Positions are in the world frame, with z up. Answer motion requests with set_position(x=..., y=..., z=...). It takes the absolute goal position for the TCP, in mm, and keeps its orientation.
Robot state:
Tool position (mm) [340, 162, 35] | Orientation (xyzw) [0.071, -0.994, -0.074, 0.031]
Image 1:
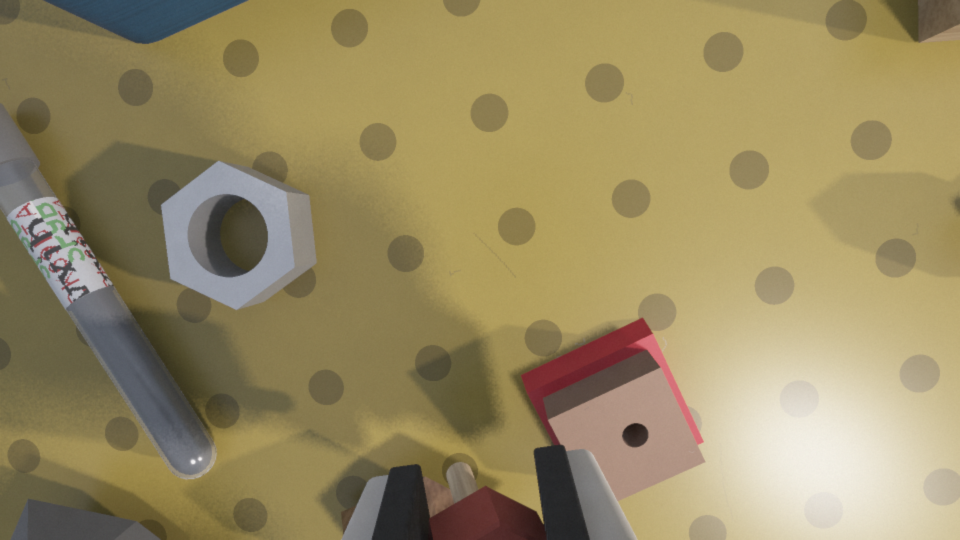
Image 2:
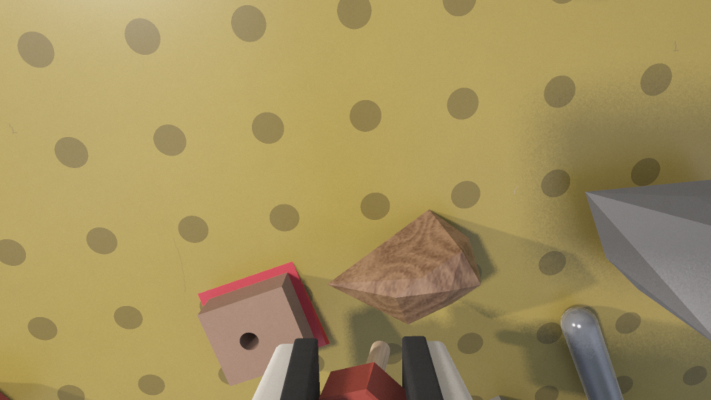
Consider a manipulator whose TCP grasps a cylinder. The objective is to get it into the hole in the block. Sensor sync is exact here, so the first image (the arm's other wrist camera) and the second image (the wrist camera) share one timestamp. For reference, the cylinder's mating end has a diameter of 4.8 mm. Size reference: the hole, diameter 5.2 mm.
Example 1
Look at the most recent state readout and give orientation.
[0.071, -0.994, -0.074, 0.031]
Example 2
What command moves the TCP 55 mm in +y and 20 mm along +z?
set_position(x=340, y=217, z=55)
